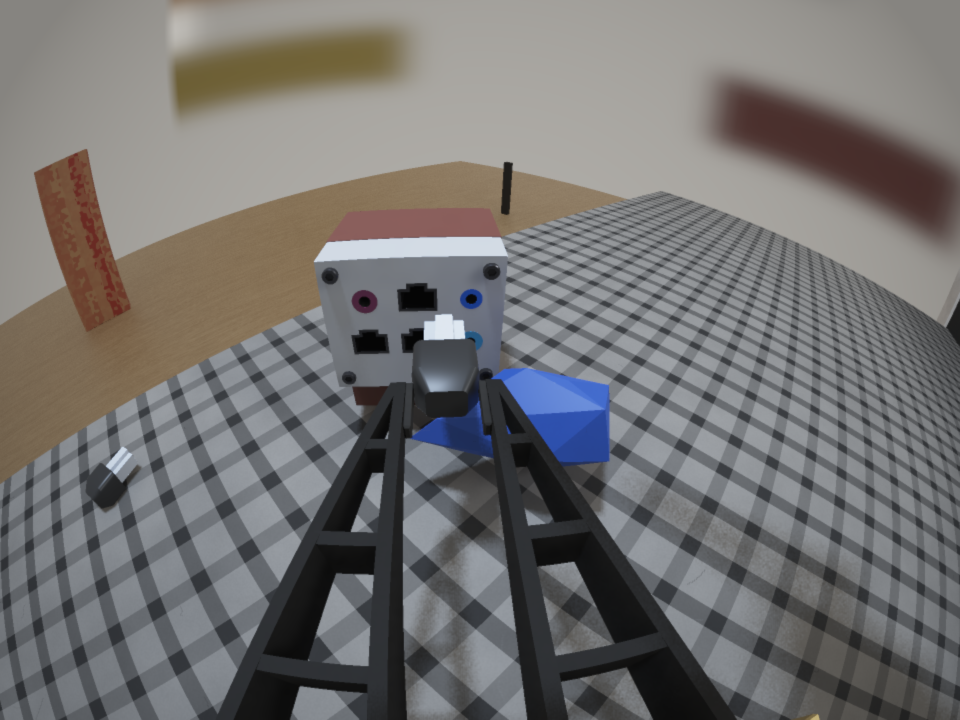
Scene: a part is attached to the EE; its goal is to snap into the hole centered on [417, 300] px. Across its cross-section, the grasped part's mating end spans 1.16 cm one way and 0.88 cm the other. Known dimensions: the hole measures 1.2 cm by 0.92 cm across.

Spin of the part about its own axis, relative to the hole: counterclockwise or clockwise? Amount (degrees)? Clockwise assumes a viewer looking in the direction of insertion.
1 degree counterclockwise
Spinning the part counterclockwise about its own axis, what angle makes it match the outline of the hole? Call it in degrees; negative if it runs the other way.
-1
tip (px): (444, 329)
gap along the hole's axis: 24 mm
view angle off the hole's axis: 29 degrees
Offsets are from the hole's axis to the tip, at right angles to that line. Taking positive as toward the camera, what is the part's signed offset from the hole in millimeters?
+3 mm
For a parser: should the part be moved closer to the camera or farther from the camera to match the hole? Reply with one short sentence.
It should be moved farther from the camera.
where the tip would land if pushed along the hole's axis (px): (443, 292)
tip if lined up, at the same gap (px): (414, 338)
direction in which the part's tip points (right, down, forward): [-0.09, -0.61, 0.79]
